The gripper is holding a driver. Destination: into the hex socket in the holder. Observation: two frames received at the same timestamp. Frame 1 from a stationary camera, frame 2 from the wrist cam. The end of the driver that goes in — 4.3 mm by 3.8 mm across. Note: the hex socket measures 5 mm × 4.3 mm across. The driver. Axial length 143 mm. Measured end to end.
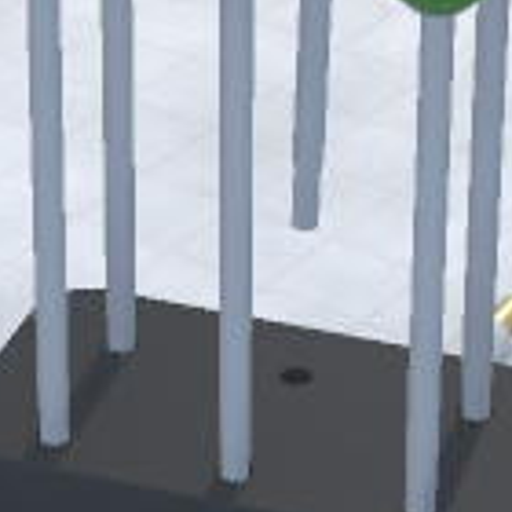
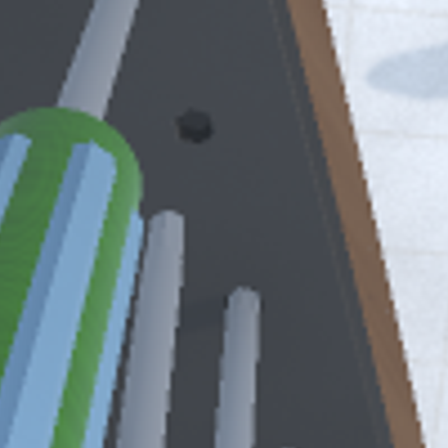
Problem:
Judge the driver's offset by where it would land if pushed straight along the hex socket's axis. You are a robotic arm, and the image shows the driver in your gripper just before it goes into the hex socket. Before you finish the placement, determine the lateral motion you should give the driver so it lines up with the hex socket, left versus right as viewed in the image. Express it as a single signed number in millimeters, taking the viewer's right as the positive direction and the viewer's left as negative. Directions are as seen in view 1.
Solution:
-0.9 mm

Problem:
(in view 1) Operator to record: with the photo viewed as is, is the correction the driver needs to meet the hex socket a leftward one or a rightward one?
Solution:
Leftward

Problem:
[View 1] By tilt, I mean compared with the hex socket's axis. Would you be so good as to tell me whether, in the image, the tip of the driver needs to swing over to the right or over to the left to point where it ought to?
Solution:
It needs to swing 2° over to the right.

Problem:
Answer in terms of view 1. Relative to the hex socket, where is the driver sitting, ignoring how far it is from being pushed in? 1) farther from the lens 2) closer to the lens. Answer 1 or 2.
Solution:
2

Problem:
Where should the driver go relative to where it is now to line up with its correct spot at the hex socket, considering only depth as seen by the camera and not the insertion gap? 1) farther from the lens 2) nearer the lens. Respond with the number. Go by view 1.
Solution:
1
